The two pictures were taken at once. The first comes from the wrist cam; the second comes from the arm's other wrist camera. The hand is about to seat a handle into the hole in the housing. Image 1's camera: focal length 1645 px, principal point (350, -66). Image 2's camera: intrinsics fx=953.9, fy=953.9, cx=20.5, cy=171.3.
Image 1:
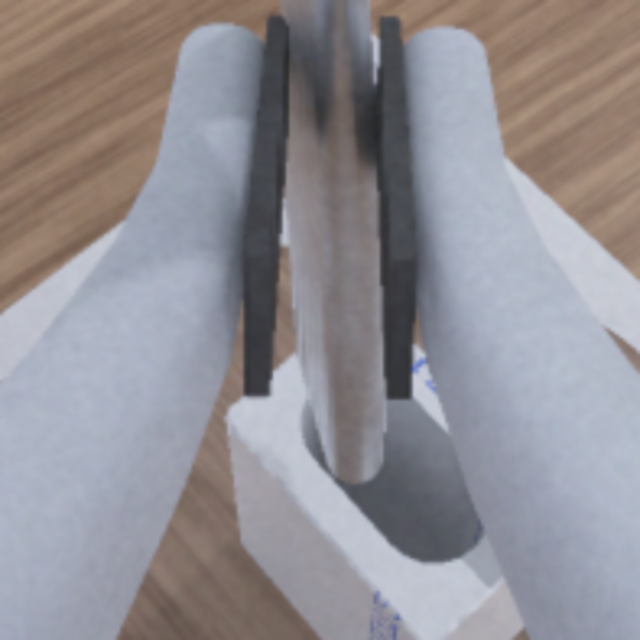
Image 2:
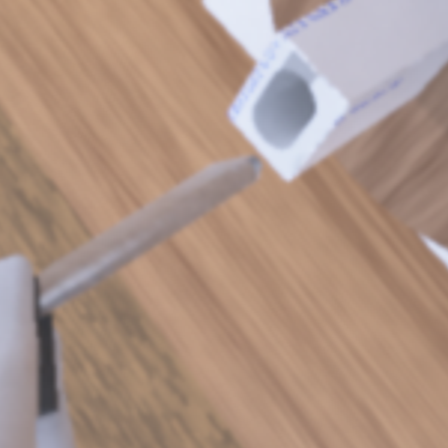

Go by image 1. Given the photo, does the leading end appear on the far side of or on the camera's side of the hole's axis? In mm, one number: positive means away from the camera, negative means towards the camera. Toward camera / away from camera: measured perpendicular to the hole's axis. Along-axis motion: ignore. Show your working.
Image 1: leading end at (339, 418), hole at (395, 461)
Image 2: leading end at (247, 163), hole at (282, 110)
Let g be the gap along the axis, d the offset away from image 1's camera, and s the offset to the right in image 1
s ≈ -5.9 mm
In image 1 it looks 3.2 mm out along the axis: 0.32 g + 0.95 d + 0.05 s = 3.2
In image 2 it looks 11.6 mm out along the axis: 0.8 g + 0.51 d - 0.32 s = 11.6
Solving: g = 12.5 mm, d = -0.5 mm
Answer: -0.5
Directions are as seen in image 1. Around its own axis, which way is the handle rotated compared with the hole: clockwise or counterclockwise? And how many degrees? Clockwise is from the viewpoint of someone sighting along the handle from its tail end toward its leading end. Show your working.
Across its leading end, its midline runs from (323, 423) to (355, 414)
Matched to the hole, that would run from (327, 429) to (351, 408)
So it's rolled about 26° clockwise
Answer: 26° clockwise
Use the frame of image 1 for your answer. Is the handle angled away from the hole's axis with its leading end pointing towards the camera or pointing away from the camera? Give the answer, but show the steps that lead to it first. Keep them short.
If it were straight, the handle would be seen about 20° from end-on
It's seen about 23° from end-on
Its tail end leans 23 - 20 = 3° away from the camera, so its leading end points towards the camera
Answer: Towards
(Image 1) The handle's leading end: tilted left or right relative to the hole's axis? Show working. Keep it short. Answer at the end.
Leading end at (339, 418)
50 mm back along its center line: (330, 138)
If it were straight, that would be at (347, 171)
The difference has a component of 19.6 px left
At about 13.74 px/mm, that's 19.6 / 13.74 = 1.4 mm
Its tail end leans asin(1.4 / 50) = 2° that way, so its leading end points right
Answer: Right
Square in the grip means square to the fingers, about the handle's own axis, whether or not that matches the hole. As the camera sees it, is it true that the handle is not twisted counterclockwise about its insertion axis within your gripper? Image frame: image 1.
No
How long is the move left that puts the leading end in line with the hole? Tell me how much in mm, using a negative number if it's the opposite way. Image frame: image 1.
-5.9
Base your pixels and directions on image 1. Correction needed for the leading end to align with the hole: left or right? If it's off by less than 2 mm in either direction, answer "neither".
Right
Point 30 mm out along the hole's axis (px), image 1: (408, 347)
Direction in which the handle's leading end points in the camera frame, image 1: [0.01, 0.64, 0.77]
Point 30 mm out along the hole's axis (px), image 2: (176, 177)
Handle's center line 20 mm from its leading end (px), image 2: (172, 211)
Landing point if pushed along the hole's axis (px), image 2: (289, 136)
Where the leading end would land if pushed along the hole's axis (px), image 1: (338, 462)
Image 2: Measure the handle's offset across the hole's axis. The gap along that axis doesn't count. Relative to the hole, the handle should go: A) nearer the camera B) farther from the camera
A
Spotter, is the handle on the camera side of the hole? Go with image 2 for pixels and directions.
No
